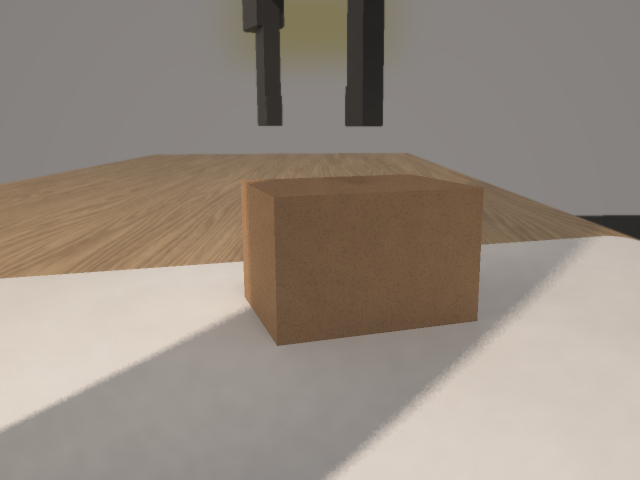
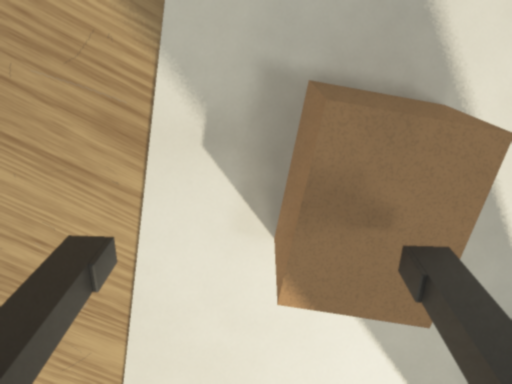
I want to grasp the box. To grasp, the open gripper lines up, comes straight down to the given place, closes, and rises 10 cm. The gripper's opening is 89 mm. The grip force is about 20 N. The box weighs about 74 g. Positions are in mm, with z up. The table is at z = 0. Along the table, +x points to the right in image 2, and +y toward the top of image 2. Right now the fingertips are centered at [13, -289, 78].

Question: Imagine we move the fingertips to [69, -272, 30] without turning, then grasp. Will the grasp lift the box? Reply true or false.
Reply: true

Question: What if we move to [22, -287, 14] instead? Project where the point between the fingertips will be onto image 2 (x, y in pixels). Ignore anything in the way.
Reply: [279, 177]

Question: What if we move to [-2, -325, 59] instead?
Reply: [220, 307]

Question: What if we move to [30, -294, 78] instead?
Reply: [310, 268]

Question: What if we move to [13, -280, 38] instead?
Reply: [259, 182]

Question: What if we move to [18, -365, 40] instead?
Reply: [268, 349]

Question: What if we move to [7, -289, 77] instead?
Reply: [237, 251]
